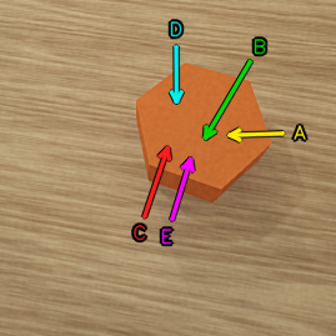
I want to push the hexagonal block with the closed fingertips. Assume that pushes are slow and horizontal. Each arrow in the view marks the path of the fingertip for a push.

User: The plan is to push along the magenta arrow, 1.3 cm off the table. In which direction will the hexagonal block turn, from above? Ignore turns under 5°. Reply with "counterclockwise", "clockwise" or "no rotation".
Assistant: no rotation
